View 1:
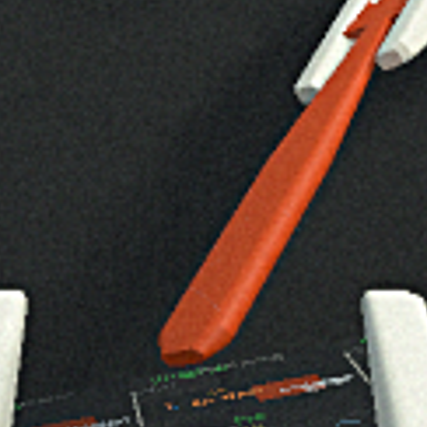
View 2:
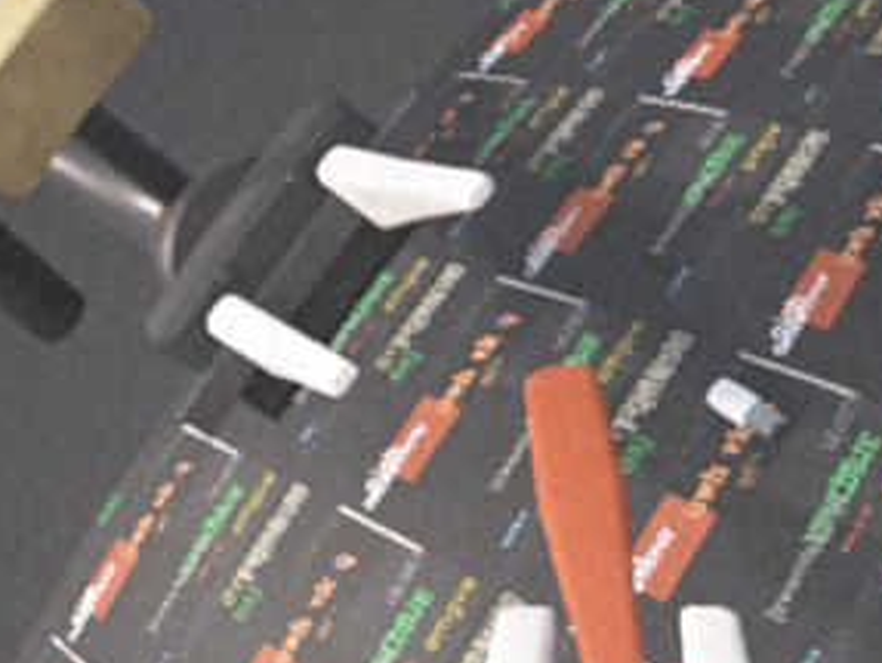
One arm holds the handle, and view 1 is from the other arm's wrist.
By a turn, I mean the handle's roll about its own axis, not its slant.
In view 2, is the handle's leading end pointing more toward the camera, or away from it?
Away
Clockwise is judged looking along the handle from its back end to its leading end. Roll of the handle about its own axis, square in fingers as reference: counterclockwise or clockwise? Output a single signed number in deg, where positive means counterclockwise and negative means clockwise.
7
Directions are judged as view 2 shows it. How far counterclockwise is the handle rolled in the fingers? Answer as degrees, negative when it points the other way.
7
